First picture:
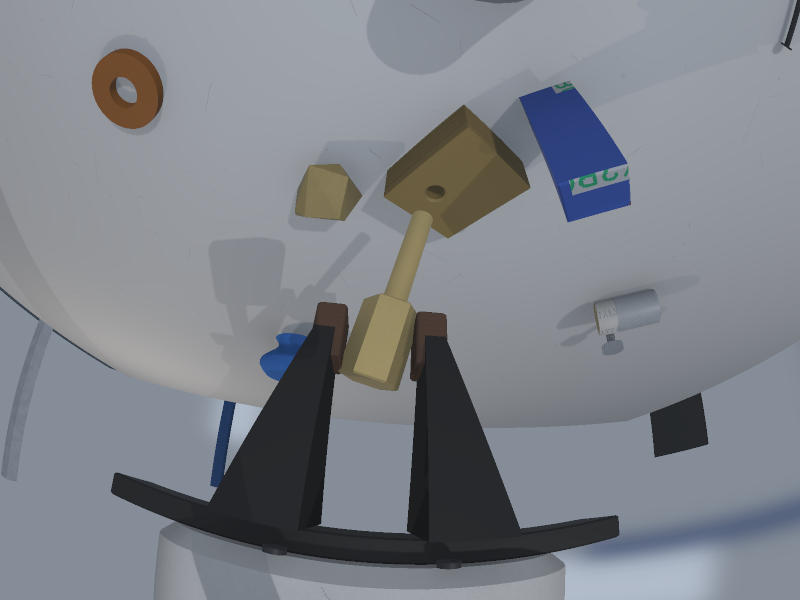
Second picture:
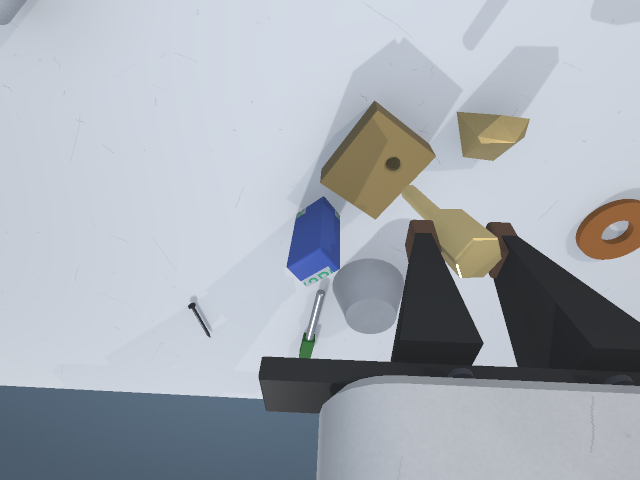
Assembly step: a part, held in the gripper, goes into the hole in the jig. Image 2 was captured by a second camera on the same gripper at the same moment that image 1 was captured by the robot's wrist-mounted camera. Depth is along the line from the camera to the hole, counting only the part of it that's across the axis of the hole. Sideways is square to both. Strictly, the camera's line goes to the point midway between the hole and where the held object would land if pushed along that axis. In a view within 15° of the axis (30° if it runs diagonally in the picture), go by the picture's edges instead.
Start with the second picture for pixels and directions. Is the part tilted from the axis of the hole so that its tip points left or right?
left

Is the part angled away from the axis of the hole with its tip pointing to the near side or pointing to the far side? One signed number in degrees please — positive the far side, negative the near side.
0

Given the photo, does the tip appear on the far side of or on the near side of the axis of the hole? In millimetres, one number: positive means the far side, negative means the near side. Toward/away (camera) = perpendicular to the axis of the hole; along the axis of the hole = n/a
7

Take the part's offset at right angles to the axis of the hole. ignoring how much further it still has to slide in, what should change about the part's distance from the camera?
make it closer
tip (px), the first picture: [422, 217]
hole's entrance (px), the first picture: [435, 193]
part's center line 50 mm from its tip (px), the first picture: [377, 351]
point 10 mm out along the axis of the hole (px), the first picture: [435, 211]
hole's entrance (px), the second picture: [393, 164]
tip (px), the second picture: [409, 192]
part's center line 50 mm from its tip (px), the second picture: [464, 245]
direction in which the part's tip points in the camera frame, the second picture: [-0.18, -0.48, 0.86]
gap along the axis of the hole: 19 mm
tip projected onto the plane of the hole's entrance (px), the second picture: [403, 174]
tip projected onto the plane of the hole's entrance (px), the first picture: [423, 182]
